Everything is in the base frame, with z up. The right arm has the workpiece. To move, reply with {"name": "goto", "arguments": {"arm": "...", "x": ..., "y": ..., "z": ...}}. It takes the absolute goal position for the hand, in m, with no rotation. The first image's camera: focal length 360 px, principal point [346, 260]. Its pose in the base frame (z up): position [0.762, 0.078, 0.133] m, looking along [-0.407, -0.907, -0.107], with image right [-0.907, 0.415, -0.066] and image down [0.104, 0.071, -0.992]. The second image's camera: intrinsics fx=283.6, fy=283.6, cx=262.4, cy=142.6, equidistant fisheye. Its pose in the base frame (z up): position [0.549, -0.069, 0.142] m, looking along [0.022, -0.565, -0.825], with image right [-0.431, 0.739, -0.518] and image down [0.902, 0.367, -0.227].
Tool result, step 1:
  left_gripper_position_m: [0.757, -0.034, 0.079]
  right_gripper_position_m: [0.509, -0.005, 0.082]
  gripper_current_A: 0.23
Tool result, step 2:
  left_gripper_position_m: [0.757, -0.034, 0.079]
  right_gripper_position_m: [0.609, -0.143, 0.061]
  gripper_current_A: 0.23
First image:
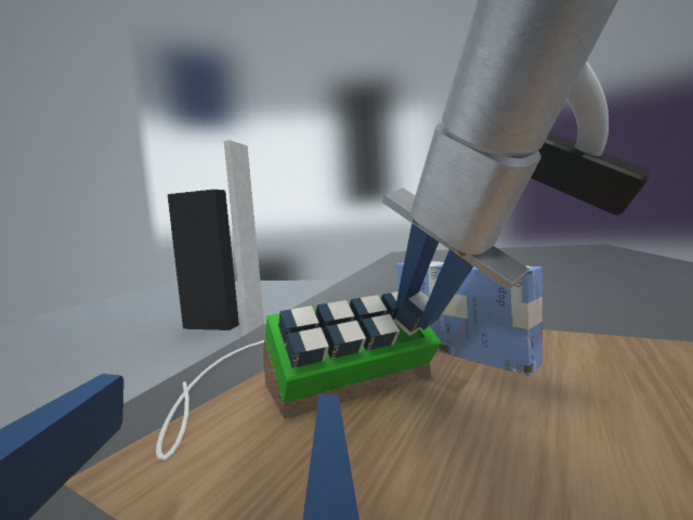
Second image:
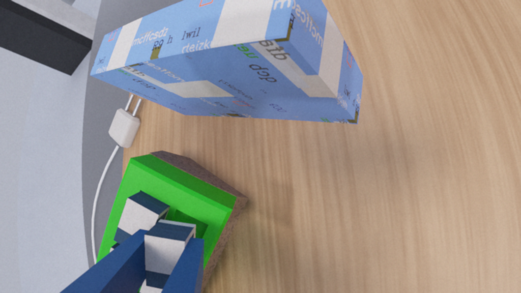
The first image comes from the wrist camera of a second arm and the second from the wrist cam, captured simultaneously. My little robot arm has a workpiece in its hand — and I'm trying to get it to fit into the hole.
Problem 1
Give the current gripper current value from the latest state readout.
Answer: 0.23 A
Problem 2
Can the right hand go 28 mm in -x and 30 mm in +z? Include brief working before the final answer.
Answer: Now at [0.609, -0.143, 0.061]
Move by [-0.028, 0.000, 0.030]
x: 0.609 - 0.028 = 0.581
y: -0.143 + 0.000 = -0.143
z: 0.061 + 0.030 = 0.091
Answer: {"name": "goto", "arguments": {"arm": "right", "x": 0.581, "y": -0.143, "z": 0.091}}
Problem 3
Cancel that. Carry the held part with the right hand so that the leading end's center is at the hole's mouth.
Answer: {"name": "goto", "arguments": {"arm": "right", "x": 0.609, "y": -0.150, "z": 0.052}}
